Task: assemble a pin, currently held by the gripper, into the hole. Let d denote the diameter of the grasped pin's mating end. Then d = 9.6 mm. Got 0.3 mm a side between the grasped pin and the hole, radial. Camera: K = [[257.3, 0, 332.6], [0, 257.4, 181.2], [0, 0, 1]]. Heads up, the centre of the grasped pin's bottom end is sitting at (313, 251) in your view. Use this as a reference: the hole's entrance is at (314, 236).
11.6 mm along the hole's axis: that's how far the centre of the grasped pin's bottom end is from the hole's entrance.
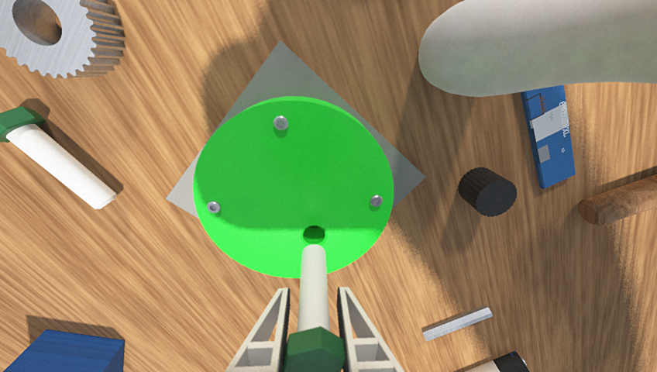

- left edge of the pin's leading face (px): (305, 252)
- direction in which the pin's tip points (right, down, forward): [-0.07, -0.42, 0.91]
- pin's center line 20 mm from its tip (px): (313, 290)
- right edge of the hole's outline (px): (325, 236)
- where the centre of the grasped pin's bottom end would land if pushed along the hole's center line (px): (313, 235)
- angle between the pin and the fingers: 0°

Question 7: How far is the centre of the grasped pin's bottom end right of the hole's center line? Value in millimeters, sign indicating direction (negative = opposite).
-0.2
